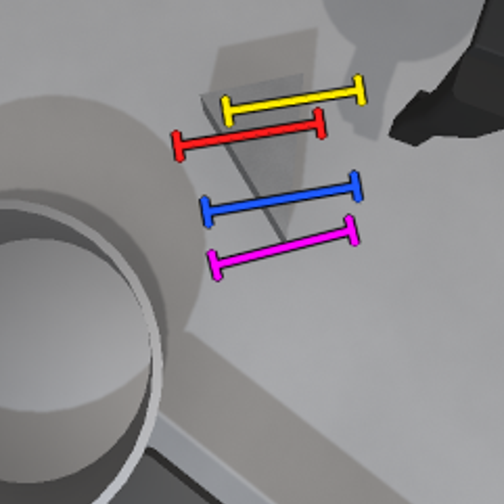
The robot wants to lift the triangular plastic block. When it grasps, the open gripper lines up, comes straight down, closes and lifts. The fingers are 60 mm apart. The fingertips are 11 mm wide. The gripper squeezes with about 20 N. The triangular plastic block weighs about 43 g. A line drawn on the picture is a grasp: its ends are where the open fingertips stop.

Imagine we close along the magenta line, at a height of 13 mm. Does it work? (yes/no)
yes
